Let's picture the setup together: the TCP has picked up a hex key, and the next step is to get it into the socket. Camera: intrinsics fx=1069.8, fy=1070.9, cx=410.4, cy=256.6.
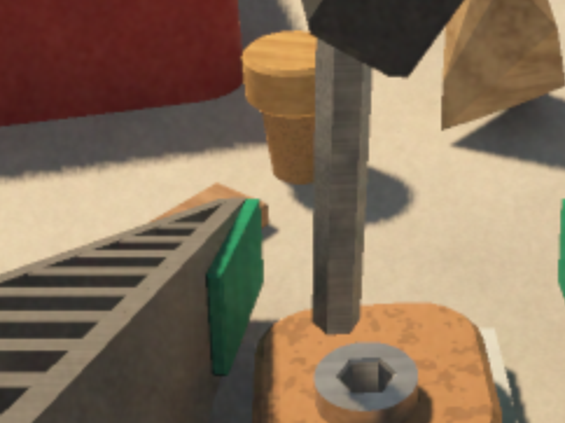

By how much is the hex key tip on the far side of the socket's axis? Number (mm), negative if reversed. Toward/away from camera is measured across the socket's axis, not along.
1.7
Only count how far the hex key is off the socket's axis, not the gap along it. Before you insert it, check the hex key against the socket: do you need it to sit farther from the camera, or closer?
Closer
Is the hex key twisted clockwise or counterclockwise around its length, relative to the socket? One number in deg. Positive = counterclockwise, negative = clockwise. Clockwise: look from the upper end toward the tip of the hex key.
5.4
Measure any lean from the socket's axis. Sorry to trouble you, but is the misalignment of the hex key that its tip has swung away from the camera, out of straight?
Yes
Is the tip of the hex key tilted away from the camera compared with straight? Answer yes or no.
yes
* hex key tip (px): [336, 322]
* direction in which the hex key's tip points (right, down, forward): [-0.07, 0.79, 0.61]
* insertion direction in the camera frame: [0.00, 0.82, 0.57]
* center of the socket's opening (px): [366, 375]
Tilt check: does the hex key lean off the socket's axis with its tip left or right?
left
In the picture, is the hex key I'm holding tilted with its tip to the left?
Yes
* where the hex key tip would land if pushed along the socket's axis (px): [338, 368]
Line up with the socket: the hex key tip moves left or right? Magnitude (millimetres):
3.7 mm right
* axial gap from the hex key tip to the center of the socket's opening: 7.8 mm
